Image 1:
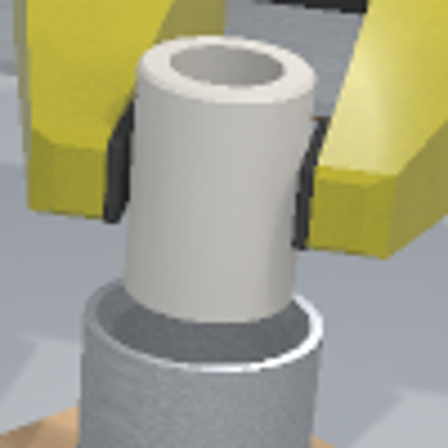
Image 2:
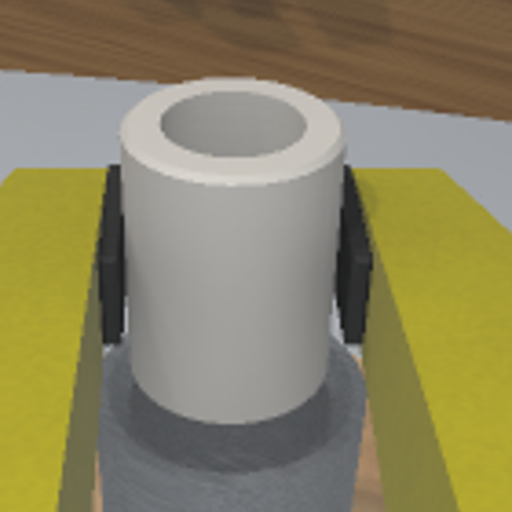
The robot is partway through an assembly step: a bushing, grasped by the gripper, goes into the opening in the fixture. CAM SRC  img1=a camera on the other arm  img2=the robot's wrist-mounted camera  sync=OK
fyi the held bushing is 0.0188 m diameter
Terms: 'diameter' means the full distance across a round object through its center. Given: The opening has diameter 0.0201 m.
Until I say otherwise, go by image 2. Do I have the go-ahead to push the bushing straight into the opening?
Yes. It's lined up and straight, so guide it straight in.
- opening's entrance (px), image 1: (203, 317)
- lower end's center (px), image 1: (208, 286)
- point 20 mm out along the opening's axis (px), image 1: (217, 145)
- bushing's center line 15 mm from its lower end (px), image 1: (219, 156)
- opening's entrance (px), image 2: (230, 385)
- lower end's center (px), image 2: (229, 357)
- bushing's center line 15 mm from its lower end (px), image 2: (231, 223)
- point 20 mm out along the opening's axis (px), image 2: (235, 210)
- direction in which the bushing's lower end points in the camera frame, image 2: [-0.01, 0.81, 0.59]
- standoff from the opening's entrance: 3.7 mm
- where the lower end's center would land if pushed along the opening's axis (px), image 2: (228, 386)
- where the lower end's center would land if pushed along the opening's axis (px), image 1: (205, 317)
